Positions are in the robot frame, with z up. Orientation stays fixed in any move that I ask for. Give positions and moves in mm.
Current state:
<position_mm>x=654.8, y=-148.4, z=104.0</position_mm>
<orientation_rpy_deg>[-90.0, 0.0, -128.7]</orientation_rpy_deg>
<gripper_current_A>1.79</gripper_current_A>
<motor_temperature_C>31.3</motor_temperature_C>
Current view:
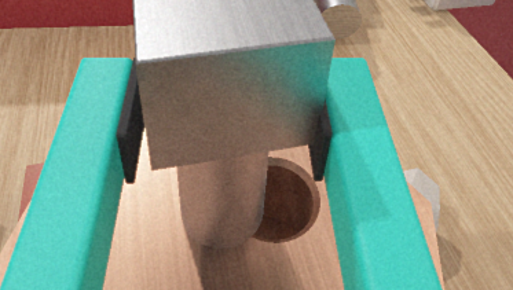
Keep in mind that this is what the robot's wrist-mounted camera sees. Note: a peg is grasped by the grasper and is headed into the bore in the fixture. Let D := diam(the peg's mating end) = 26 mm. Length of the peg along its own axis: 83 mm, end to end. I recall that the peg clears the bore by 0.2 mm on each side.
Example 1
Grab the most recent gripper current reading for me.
1.79 A
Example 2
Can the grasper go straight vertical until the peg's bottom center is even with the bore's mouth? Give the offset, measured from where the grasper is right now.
x=0.0, y=0.0, z=-0.1
